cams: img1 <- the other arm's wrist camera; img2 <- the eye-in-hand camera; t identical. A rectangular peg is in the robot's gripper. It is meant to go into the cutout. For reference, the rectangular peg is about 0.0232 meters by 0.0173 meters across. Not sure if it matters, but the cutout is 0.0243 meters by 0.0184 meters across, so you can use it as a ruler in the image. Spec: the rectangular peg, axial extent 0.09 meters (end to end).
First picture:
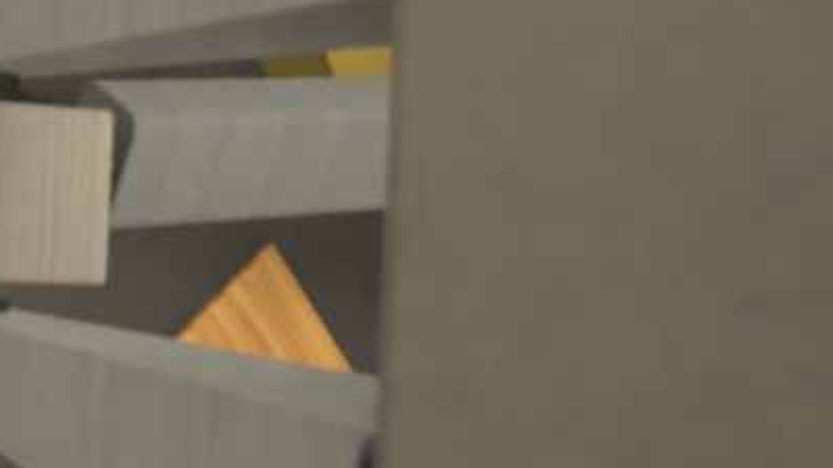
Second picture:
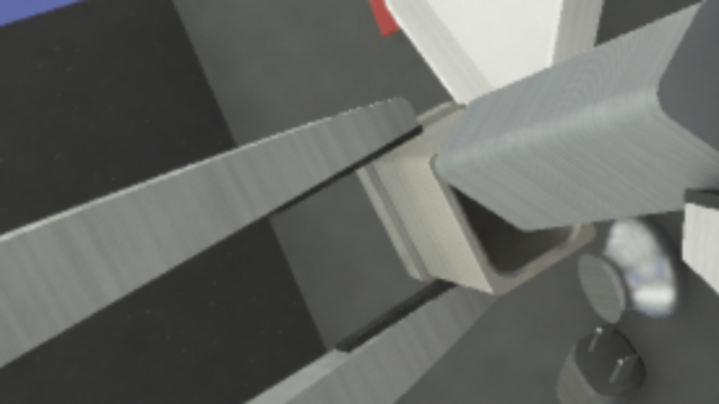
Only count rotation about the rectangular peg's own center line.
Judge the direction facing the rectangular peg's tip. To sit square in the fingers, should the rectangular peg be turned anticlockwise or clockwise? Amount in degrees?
Clockwise, 29.4 deg

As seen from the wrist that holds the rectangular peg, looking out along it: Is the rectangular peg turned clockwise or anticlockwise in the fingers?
Clockwise

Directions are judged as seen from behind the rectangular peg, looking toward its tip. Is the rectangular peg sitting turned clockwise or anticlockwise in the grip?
Clockwise
